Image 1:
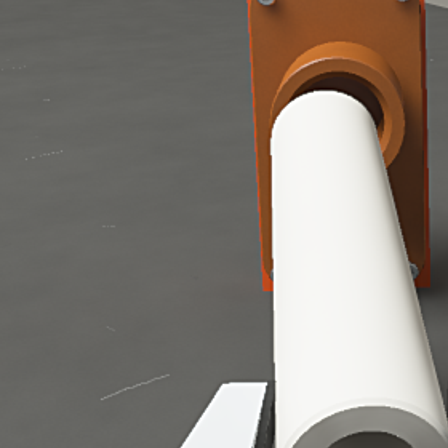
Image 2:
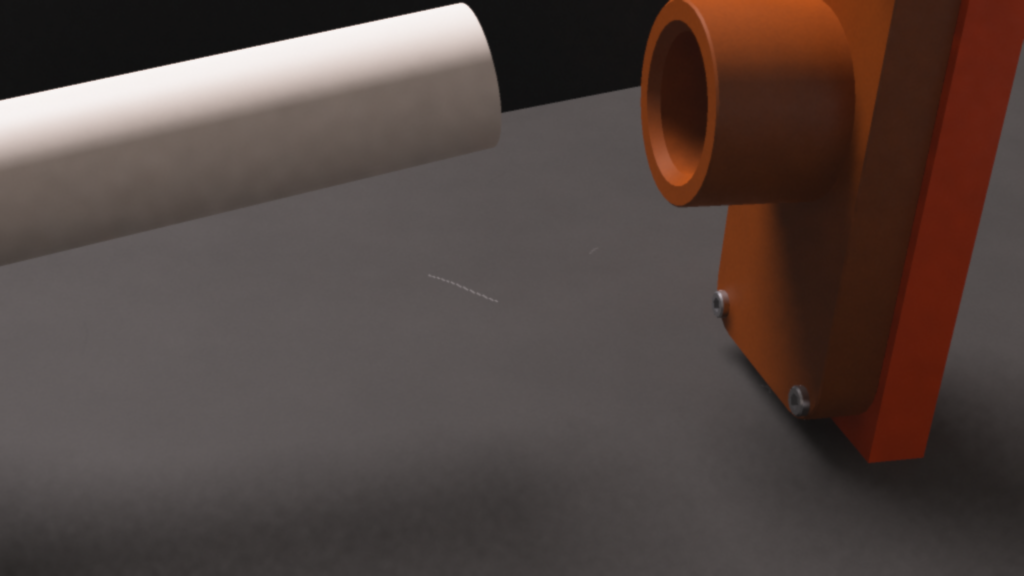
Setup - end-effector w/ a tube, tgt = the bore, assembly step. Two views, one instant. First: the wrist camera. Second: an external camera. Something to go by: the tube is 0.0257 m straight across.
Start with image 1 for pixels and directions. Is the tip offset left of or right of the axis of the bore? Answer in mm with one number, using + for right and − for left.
-1.9
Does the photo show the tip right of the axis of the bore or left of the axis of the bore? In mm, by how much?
Left, 1.9 mm
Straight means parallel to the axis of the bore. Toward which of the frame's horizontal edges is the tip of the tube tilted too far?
Toward the top edge
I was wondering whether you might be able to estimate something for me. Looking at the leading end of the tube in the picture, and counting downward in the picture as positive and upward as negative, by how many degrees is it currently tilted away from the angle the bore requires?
-9.7°
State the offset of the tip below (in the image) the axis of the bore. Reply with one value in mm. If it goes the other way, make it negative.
-5.3
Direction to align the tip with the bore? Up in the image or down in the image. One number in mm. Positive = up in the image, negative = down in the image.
-5.3
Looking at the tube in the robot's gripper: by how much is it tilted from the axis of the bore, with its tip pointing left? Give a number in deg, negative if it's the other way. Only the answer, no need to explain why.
+5.7
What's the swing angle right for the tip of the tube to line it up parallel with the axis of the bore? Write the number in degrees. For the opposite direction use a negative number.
+5.7
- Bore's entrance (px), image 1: x=337, y=124
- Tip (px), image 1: x=324, y=140
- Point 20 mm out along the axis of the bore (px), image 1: x=335, y=142
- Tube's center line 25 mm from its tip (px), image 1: x=330, y=186
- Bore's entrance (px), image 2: x=675, y=103
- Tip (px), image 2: x=475, y=76
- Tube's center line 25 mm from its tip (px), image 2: x=338, y=107
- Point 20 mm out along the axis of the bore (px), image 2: x=571, y=106
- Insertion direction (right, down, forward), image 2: [0.97, -0.06, 0.25]
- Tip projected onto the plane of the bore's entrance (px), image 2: x=675, y=72
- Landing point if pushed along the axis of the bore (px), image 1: x=330, y=105
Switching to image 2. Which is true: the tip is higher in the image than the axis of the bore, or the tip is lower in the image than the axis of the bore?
Higher
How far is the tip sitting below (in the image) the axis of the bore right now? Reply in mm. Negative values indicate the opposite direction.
-5.6
